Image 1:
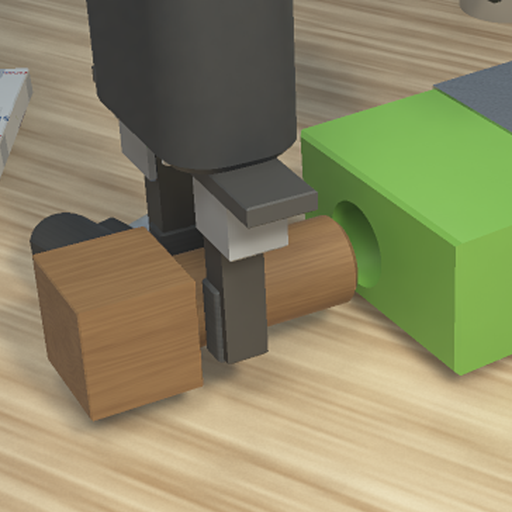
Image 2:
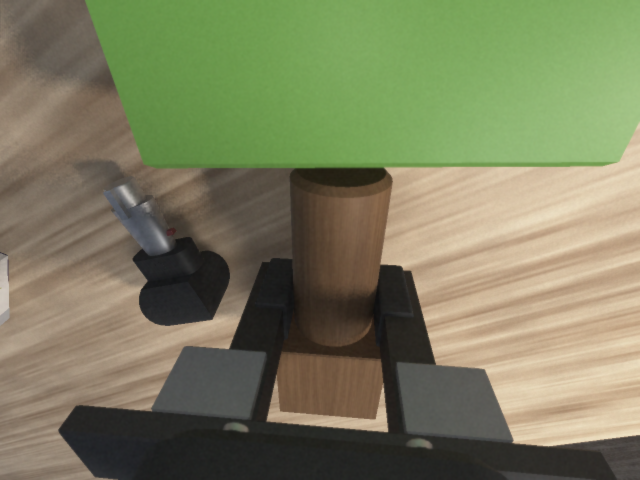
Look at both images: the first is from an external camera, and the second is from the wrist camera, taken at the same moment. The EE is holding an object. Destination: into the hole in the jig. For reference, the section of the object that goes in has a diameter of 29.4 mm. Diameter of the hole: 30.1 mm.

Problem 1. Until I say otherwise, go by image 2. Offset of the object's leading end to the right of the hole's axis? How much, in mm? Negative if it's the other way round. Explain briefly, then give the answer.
Leading end at (341, 169), hole at (321, 131)
Gap along the axis ≈ 10.3 mm
Pushed straight in, it lands at (341, 132)
Its miss has a component of 20.1 px right
Scale that way ≈ 3.73 px/mm
Offset = 20.1 / 3.73 = 5.4 mm
=> 5.4
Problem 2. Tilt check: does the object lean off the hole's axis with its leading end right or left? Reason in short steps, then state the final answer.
Leading end at (341, 169)
50 mm back along its center line: (333, 299)
If it were straight, that would be at (340, 297)
The difference has a component of 7.0 px left
At about 2.7 px/mm, that's 7.0 / 2.7 = 2.6 mm
Its tail end leans asin(2.6 / 50) = 3° that way, so its leading end points right
=> Right
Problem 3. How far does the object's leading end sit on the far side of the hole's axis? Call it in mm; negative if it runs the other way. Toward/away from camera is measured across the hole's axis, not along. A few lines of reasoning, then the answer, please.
Image 2: leading end at (341, 169), hole at (321, 131)
Image 1: leading end at (338, 257), hole at (356, 244)
Let g be the gap along the axis, d the offset away from image 2's camera, and s the offset to the right in image 2
s ≈ 5.4 mm
In image 2 it looks 10.4 mm out along the axis: 0.96 g - 0.27 d + 0.01 s = 10.4
In image 1 it looks 2.1 mm across the axis (down is positive): 0.79 d + 0.61 s = 2.1
Solving: g = 10.4 mm, d = -1.5 mm
=> -1.5
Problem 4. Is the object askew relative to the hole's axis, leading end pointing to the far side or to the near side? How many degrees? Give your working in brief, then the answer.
Leading end at (341, 169)
50 mm back along its center line: (333, 299)
If it were straight, that would be at (340, 297)
The difference has a component of 2.9 px to the near side
At about 1.93 px/mm, that's 2.9 / 1.93 = 1.5 mm
Its tail end leans asin(1.5 / 50) = 2° that way, so its leading end points to the far side
=> Far side, 2 degrees
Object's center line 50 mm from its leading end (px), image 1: (197, 298)
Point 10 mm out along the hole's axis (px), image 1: (330, 253)
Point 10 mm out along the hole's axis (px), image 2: (322, 166)
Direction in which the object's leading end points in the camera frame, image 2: [0.02, -0.84, -0.54]
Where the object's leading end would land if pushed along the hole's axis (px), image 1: (365, 248)
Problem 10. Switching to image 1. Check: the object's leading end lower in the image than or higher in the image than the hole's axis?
Lower
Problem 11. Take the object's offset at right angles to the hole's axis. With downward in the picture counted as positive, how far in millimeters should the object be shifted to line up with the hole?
-2.1 mm
